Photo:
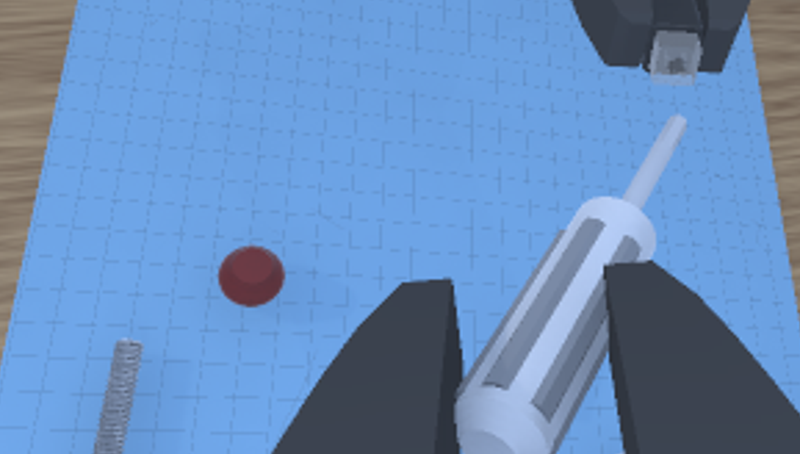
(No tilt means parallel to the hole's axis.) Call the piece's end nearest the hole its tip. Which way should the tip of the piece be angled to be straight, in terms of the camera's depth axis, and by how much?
Toward the camera, 11°
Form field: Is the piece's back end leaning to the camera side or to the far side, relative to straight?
The back end leans 11° to the camera side.
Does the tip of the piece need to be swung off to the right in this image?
No.
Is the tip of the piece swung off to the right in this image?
Yes.
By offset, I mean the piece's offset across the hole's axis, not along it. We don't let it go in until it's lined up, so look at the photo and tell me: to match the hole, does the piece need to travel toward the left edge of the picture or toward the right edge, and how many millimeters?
Toward the right edge, 2.3 mm
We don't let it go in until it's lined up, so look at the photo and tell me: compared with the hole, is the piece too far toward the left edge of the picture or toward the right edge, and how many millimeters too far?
Toward the left edge, 2.3 mm
